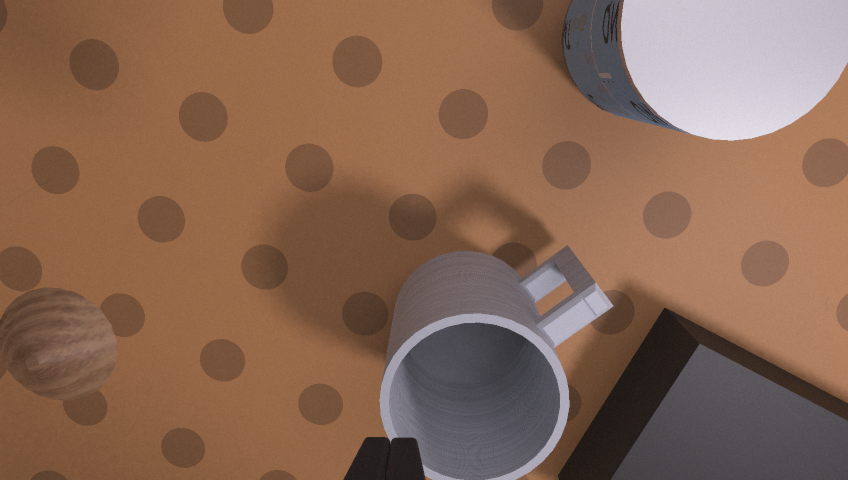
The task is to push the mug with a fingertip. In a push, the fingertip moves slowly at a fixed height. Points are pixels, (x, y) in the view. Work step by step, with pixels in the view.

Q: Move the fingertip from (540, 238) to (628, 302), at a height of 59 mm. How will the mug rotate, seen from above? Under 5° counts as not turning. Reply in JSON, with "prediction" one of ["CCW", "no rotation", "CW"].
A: Center of mass: (479, 342)
Looking along the push, its line passes 55 mm left of the center of mass.
Pushing on the left turns it clockwise.
Answer: {"prediction": "CW"}
